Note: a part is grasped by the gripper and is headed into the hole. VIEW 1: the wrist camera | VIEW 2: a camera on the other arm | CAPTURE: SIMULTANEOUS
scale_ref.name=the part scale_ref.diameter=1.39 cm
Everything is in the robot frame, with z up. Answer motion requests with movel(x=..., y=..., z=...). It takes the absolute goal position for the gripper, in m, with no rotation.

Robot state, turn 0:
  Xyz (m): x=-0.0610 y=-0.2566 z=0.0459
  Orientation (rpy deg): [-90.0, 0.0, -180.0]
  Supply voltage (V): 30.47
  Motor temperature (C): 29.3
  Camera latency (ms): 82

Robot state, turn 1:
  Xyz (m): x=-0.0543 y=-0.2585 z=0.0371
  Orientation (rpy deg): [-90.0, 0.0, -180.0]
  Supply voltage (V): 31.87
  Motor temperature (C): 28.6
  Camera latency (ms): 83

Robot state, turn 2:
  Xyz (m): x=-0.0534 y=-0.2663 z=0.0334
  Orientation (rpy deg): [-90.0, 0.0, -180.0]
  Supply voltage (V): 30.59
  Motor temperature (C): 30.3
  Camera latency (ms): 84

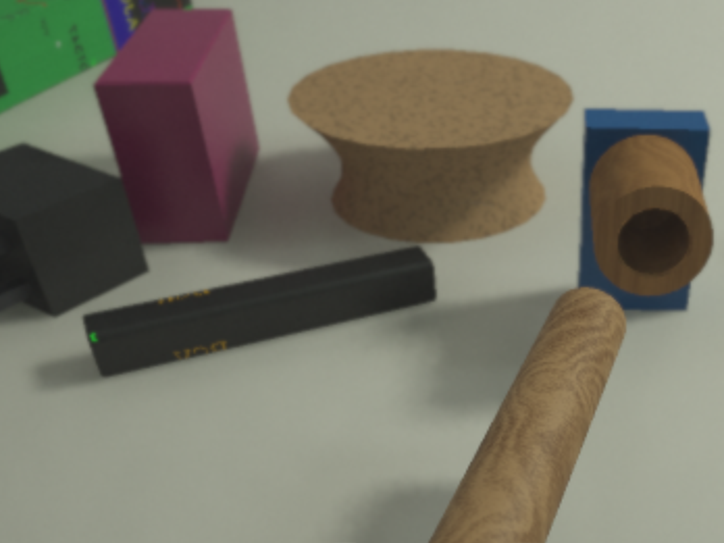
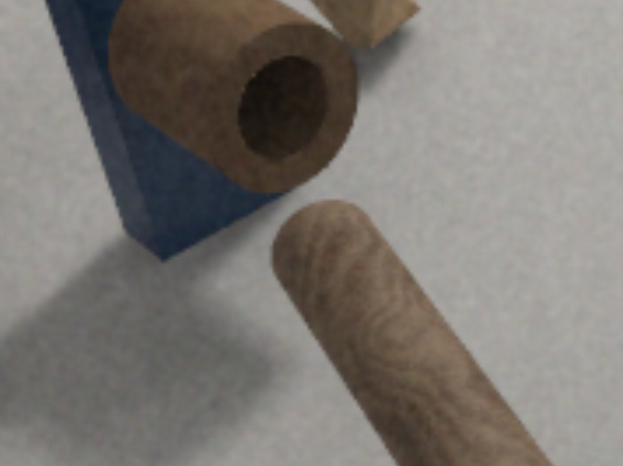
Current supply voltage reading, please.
30.59 V
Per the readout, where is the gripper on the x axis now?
-0.0534 m
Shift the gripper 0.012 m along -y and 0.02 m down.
movel(x=-0.0534, y=-0.2783, z=0.0134)
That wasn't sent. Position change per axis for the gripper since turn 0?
x=0.0076 y=-0.0097 z=-0.0125
